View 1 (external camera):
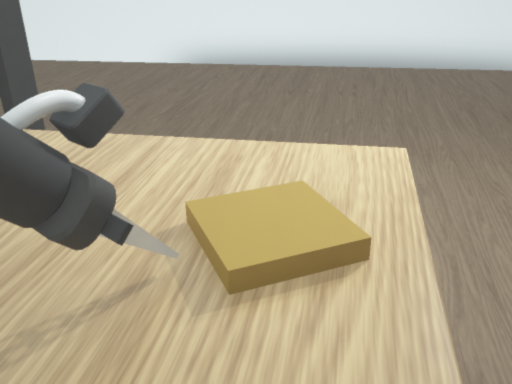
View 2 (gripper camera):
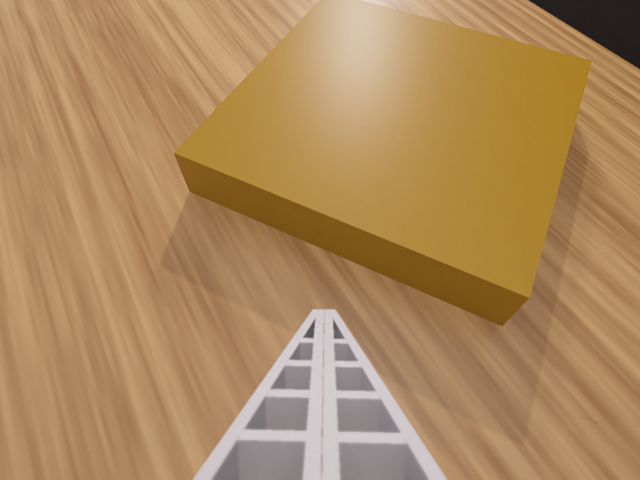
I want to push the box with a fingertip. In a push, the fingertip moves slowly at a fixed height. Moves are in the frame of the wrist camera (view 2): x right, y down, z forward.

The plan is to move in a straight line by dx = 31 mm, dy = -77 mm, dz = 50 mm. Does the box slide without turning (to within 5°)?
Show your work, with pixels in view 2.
The push goes from (324, 316) to (389, 128).
In view 2, it goes mostly up.
The center of mass is at (396, 124). Projected to the push's height, it's at (397, 120).
The push's line passes through the center of mass.
Pushing up, through the center of mass, slides it with almost no turn.
Answer: Yes.

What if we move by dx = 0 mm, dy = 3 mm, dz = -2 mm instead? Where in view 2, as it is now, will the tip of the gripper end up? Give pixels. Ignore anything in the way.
(324, 326)

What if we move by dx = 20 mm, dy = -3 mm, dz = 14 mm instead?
(378, 302)
